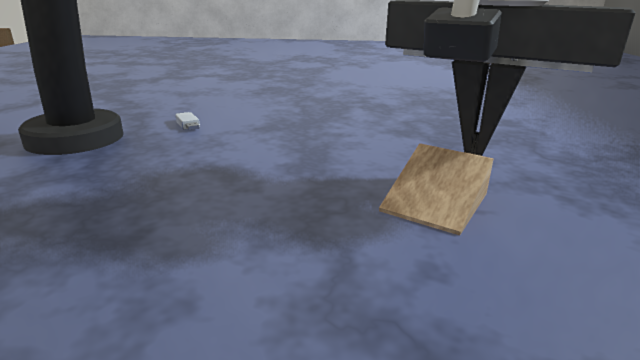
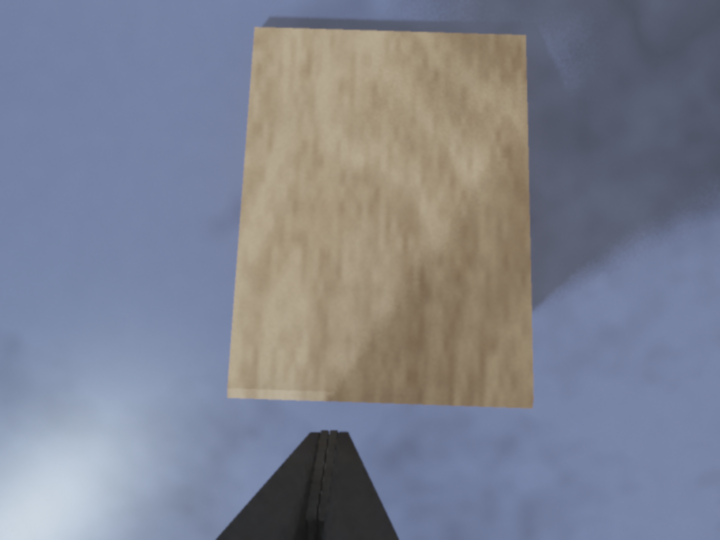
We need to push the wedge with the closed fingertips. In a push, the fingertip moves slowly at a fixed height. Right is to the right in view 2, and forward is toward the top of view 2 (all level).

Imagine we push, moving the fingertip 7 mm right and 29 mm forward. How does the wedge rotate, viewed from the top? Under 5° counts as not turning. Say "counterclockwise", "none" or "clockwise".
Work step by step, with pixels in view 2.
The push goes from (329, 443) to (360, 327).
In view 2, it goes mostly up.
The center of mass is at (382, 249).
The push's line passes through the center of mass.
Pushing up, through the center of mass, slides it with almost no turn.
Answer: none
